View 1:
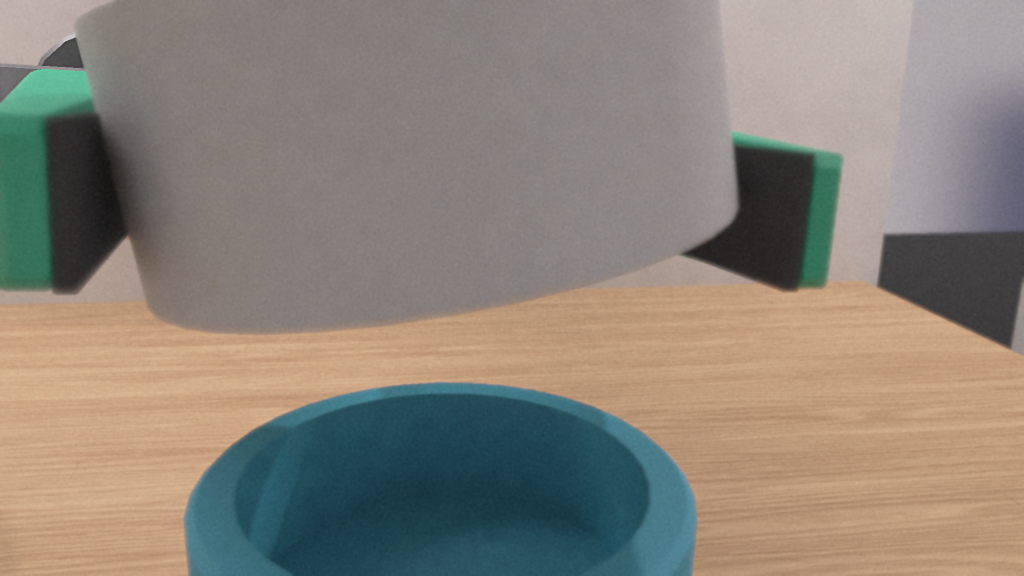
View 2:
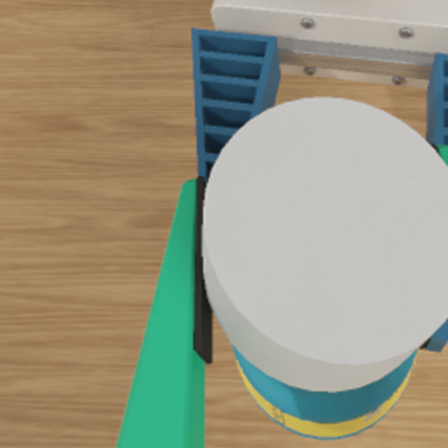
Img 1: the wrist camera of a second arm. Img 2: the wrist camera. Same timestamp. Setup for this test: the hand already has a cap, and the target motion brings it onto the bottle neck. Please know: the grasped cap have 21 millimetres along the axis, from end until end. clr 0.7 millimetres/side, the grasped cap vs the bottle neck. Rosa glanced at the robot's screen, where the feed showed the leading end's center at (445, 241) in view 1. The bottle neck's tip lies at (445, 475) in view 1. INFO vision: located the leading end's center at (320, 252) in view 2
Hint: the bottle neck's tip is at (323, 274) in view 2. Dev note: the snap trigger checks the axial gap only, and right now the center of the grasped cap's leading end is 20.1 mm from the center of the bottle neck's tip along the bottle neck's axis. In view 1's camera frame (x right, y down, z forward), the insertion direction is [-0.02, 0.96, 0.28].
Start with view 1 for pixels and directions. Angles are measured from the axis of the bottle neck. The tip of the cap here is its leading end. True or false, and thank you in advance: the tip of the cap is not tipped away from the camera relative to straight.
True
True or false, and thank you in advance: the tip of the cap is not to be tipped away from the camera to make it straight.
False
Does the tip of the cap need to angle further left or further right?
Further left
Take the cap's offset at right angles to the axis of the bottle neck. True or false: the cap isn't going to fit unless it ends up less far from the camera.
True
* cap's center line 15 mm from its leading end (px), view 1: (414, 62)
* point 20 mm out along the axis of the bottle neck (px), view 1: (444, 254)
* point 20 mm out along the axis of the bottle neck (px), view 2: (322, 233)
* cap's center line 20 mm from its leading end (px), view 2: (337, 211)
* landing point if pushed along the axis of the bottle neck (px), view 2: (321, 292)
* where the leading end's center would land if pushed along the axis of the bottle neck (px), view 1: (446, 453)
